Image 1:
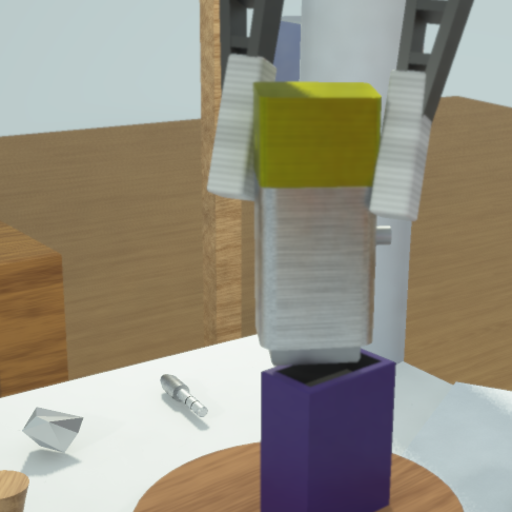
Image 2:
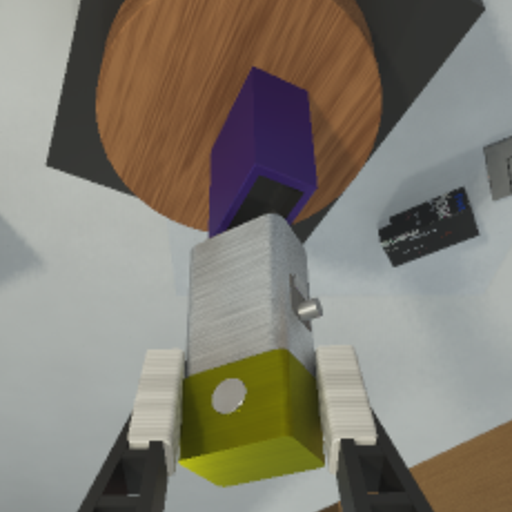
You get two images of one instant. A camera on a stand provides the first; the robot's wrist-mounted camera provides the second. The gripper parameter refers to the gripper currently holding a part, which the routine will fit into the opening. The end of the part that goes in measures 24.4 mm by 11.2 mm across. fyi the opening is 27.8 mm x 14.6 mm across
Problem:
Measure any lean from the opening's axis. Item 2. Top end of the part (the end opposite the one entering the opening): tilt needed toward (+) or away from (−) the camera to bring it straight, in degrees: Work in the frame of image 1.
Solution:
-2°
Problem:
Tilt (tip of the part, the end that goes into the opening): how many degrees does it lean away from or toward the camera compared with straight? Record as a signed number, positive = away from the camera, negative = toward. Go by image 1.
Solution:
2°
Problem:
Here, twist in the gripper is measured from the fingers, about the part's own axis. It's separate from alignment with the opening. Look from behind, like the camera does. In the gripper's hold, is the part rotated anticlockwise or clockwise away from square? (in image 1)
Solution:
It's rotated anticlockwise by 29 degrees.
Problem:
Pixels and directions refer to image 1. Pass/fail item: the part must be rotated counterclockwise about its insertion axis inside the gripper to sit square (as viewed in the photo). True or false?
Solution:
False
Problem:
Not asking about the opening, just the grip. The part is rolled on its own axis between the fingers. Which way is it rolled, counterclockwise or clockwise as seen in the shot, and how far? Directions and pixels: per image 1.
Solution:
Counterclockwise, 29°
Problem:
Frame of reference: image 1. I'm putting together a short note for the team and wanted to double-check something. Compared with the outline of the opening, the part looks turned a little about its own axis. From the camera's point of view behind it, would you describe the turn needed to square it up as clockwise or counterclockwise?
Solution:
Counterclockwise
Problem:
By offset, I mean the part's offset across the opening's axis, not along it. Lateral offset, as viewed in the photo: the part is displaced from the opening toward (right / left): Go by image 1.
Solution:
Left
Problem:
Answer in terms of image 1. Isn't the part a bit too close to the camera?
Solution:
Yes
